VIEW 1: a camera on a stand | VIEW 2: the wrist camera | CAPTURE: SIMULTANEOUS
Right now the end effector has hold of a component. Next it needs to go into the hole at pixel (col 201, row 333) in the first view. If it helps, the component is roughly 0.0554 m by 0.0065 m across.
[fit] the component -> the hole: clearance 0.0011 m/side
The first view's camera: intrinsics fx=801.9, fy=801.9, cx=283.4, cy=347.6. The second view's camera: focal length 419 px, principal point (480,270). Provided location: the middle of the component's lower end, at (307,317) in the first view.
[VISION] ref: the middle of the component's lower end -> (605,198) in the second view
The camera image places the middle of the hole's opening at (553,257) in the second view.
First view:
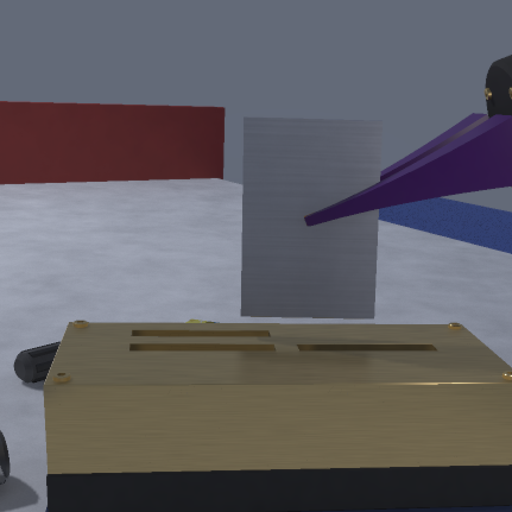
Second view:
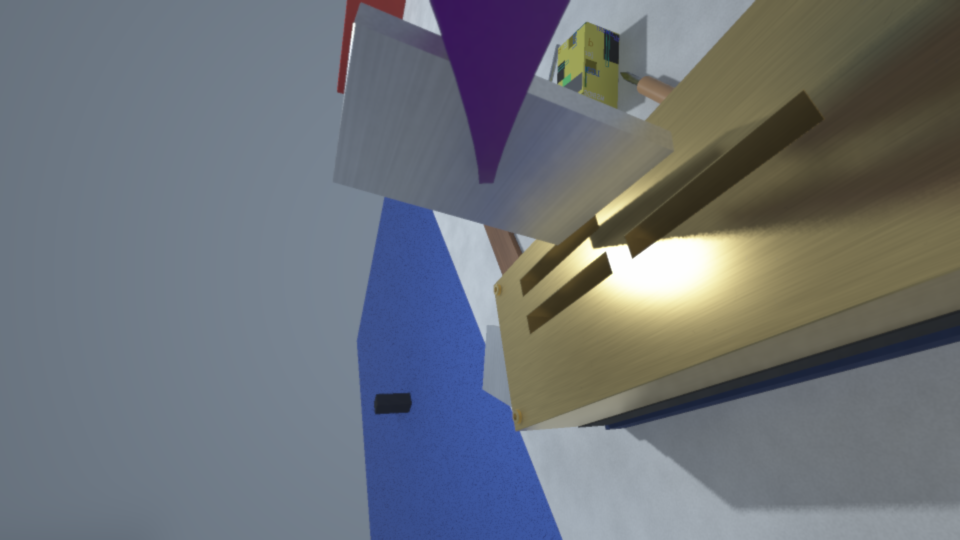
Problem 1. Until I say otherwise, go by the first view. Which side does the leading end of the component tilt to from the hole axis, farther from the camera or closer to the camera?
Closer

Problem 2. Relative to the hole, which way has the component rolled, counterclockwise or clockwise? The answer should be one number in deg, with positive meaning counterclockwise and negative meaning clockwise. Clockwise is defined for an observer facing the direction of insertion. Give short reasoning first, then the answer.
Across its leading end, its midline runs from (240,315) to (373,318)
Matched to the hole, that would run from (241,316) to (371,317)
So it's rolled about 6° clockwise
Answer: -6

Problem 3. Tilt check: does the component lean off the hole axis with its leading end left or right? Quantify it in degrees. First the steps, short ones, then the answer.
Leading end at (307,317)
50 mm back along its center line: (310,195)
If it were straight, that would be at (314,196)
The difference has a component of 2.4 px left
At about 2.48 px/mm, that's 2.4 / 2.48 = 1.0 mm
Its back end leans asin(1.0 / 50) = 1° that way, so its leading end points right
Answer: Right, 1°
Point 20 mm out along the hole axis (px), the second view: (510,252)
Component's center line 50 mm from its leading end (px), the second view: (454,147)
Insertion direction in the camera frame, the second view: [0.92, 0.08, 0.39]
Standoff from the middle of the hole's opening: 8.7 mm
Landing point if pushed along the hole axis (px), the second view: (627,202)
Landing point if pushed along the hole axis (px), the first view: (306,336)

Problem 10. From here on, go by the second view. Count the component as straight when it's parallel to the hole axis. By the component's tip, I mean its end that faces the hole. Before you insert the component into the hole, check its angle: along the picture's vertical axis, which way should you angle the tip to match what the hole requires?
Up

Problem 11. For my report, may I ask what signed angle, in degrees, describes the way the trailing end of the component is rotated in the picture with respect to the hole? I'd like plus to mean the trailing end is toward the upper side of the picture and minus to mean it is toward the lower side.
+8°
